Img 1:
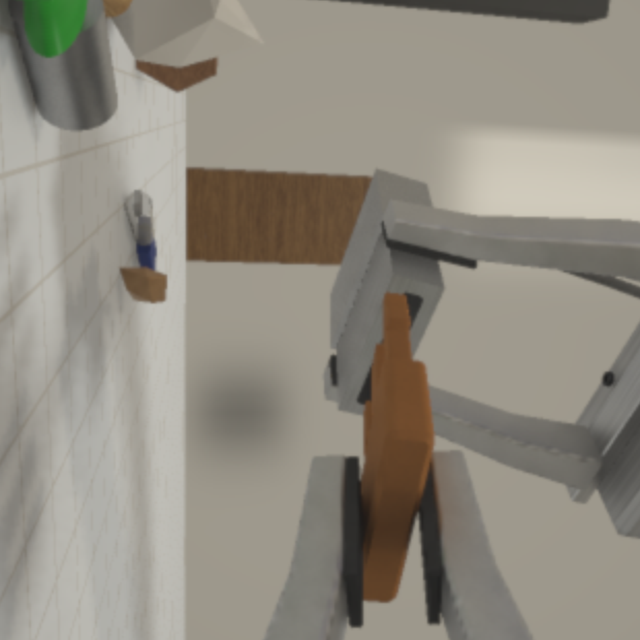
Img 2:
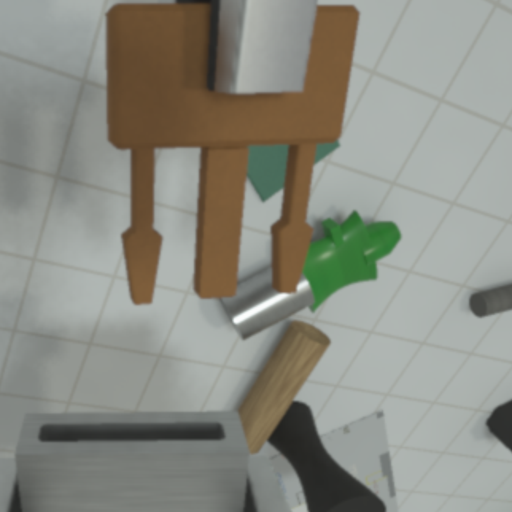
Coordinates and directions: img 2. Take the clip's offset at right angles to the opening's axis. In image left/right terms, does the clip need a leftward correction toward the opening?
Yes
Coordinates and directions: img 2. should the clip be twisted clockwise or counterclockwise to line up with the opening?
clockwise
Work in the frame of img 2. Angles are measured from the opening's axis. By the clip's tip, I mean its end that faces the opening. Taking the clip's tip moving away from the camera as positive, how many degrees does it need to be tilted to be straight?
2°
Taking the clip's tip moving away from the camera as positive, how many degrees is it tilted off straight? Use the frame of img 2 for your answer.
-2°
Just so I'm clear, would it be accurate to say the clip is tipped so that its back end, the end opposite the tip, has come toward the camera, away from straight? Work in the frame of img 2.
No
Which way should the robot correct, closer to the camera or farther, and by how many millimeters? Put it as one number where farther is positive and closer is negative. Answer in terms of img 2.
-9.3 mm
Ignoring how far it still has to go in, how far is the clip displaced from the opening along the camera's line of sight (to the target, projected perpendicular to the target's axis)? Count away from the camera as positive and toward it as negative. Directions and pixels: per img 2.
+9.3 mm
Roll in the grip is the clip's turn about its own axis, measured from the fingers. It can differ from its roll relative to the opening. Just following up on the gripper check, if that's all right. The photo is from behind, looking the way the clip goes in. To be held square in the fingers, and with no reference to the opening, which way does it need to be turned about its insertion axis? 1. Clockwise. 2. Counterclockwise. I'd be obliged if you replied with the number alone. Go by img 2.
2
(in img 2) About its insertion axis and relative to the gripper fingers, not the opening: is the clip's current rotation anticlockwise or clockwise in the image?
clockwise
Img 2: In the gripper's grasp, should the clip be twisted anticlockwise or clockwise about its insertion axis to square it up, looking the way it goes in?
Anticlockwise
